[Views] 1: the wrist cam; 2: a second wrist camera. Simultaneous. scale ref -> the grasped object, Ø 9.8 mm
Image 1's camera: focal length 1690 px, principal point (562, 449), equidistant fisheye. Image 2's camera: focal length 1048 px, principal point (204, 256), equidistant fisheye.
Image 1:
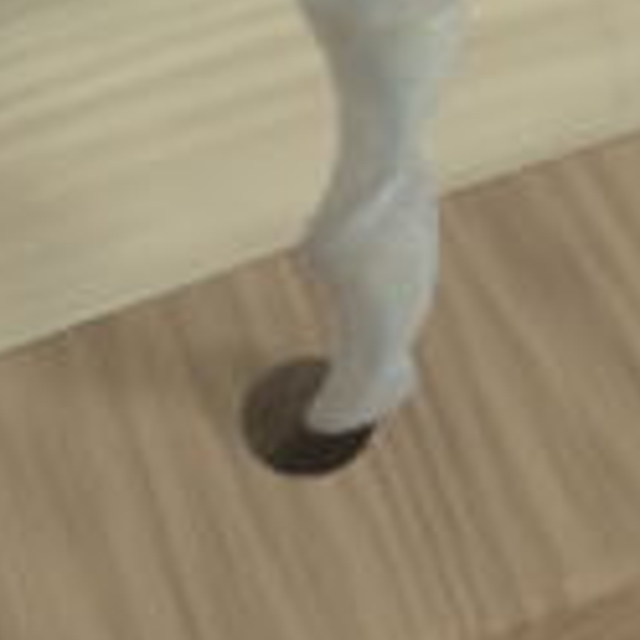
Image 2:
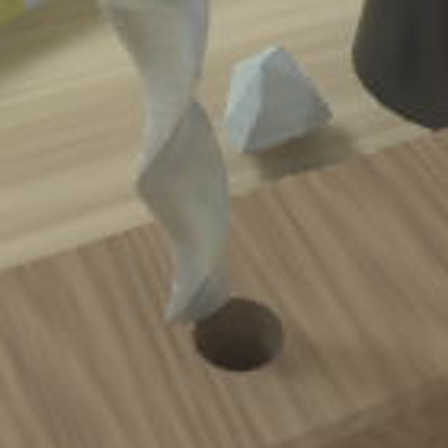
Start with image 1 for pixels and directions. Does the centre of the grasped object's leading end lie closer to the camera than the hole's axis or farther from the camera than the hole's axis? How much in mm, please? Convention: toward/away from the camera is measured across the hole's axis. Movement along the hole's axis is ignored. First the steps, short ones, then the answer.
Image 1: leading end at (361, 398), hole at (308, 416)
Image 2: leading end at (199, 302), hole at (238, 334)
Let g be the gap along the axis, d the offset away from image 1's camera, and s the offset to the right in image 1
s ≈ 4.4 mm
In image 1 it looks 0.5 mm out along the axis: 0.5 g + 0.87 d - 0.03 s = 0.5
In image 2 it looks 3.5 mm out along the axis: 0.59 g - 0.77 d - 0.24 s = 3.5
Solving: g = 5.0 mm, d = -2.1 mm
Answer: 2.1 mm closer
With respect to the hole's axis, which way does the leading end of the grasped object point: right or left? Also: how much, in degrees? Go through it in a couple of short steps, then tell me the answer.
Leading end at (361, 398)
30 mm back along its center line: (371, 158)
If it were straight, that would be at (326, 163)
The difference has a component of 45.8 px right
At about 15.83 px/mm, that's 45.8 / 15.83 = 2.9 mm
Its rear end leans asin(2.9 / 30) = 6° that way, so its leading end points left
Answer: 6° left
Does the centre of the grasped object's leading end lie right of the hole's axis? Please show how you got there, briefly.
Leading end at (361, 398), hole at (308, 416)
Gap along the axis ≈ 4.9 mm
Pushed straight in, it lands at (365, 428)
Its miss has a component of 54.7 px right
Scale that way ≈ 12.34 px/mm
Offset = 54.7 / 12.34 = 4.4 mm
Answer: Yes
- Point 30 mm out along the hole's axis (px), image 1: (262, 195)
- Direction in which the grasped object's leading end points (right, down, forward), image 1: [-0.12, 0.48, 0.87]
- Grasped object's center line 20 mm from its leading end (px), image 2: (182, 189)
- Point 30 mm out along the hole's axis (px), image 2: (248, 159)
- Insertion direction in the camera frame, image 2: [-0.01, 0.65, 0.76]
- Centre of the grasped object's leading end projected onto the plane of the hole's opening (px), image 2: (199, 326)
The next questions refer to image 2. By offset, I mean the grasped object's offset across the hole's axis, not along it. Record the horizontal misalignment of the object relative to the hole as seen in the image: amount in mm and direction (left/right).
4.8 mm left
